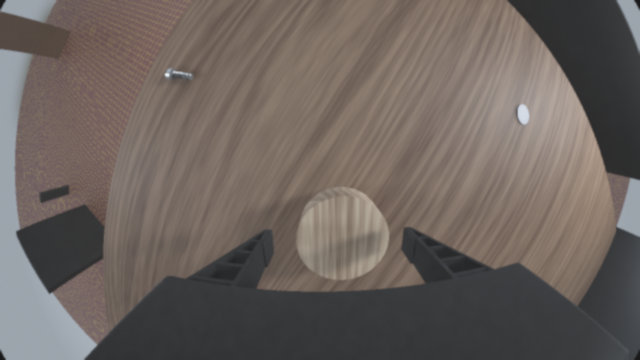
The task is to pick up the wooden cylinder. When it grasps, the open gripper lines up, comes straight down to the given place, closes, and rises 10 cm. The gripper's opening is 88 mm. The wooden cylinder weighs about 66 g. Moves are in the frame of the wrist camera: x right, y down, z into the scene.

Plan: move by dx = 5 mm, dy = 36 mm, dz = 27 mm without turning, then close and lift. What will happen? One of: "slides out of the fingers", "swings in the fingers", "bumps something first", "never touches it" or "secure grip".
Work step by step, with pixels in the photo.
Open fingertips: (288, 273) and (393, 270)
Their height above the table: 21 mm
Way in: clear.
The fingers overlap it by 10 mm from their tips.
They meet a corner or a slope.
That's too steep for friction to hold.
Answer: slides out of the fingers
